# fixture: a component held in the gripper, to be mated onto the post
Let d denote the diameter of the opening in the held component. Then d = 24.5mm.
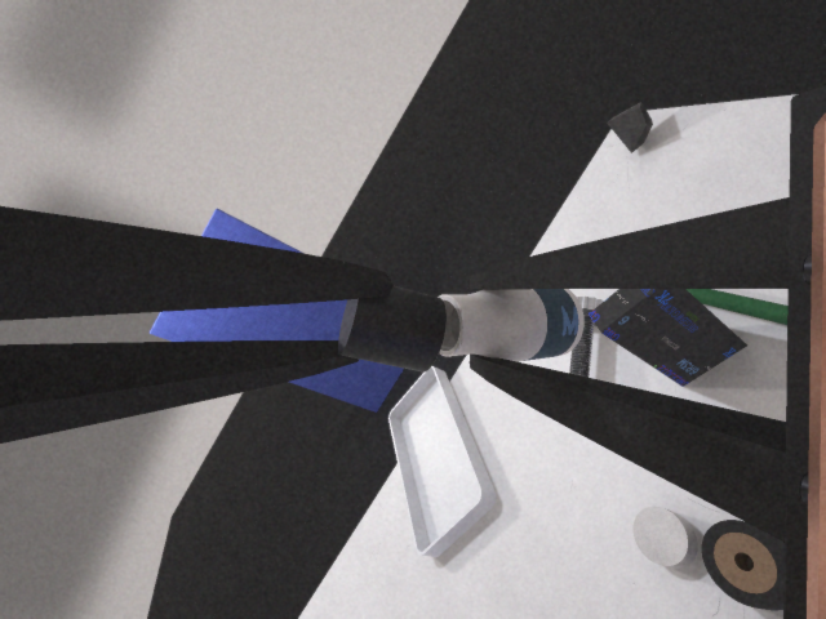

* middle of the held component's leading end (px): (430, 334)
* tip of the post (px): (443, 325)
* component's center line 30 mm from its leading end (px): (351, 315)
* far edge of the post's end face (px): (427, 326)
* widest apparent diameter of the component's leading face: 76 px
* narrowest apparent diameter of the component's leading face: 26 px
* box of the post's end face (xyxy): [427, 296, 462, 355]
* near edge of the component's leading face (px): (445, 331)
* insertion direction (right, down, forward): [0.84, 0.00, 0.54]
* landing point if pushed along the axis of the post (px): (448, 333)
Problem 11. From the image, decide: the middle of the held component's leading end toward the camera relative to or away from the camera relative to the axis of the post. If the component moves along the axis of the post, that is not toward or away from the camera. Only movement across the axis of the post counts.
toward
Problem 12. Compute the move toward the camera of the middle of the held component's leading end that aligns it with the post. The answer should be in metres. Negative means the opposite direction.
-0.0029
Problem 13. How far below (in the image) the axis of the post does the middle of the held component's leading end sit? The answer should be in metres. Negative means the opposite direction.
0.0031
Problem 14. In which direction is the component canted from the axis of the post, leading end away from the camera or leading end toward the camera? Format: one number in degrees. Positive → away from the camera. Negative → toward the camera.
-14.4
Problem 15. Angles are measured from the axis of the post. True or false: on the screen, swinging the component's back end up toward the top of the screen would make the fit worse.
True
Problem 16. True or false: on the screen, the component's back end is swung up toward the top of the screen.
True
